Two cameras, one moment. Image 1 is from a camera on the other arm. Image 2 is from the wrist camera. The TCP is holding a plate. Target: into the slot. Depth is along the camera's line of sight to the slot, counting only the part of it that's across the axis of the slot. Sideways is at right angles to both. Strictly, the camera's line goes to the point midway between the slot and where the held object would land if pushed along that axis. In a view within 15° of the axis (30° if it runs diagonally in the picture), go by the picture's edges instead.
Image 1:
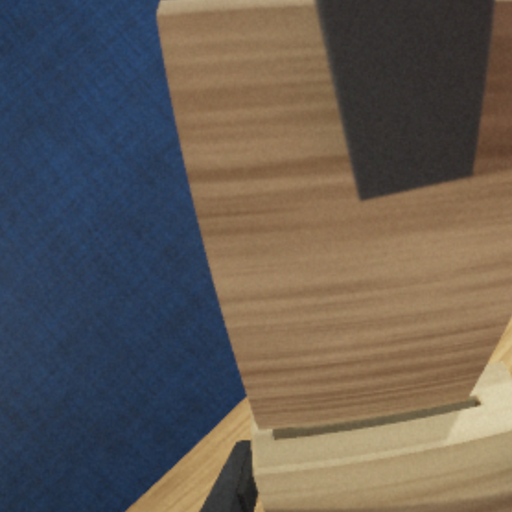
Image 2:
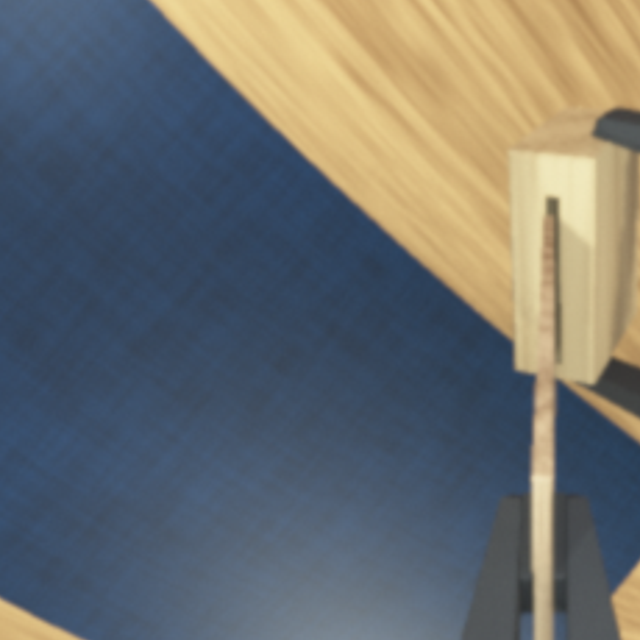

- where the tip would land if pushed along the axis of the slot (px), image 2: (553, 296)
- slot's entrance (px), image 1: (378, 418)
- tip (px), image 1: (364, 413)

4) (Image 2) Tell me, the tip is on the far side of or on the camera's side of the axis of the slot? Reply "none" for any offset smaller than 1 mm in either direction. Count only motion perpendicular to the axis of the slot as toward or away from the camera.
far side

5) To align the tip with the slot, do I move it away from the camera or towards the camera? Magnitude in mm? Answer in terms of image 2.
towards, 2.6 mm
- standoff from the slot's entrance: 2.8 mm
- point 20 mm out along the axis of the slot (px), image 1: (377, 355)
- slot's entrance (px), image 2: (552, 284)

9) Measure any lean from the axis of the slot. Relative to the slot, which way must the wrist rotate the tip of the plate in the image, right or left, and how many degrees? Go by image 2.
Right, 16 degrees

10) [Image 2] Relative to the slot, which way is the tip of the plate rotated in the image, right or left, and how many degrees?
Left, 16 degrees

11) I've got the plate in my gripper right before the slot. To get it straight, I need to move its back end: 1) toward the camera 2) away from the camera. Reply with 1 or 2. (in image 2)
2
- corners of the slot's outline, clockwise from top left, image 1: (271, 426), (476, 393), (482, 403), (273, 438)
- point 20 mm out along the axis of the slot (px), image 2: (520, 322)
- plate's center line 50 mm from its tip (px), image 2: (546, 418)
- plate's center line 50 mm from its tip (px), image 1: (383, 292)
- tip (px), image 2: (549, 301)
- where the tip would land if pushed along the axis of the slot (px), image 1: (364, 421)

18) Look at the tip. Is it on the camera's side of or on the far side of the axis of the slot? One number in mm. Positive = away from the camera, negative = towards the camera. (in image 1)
-0.8
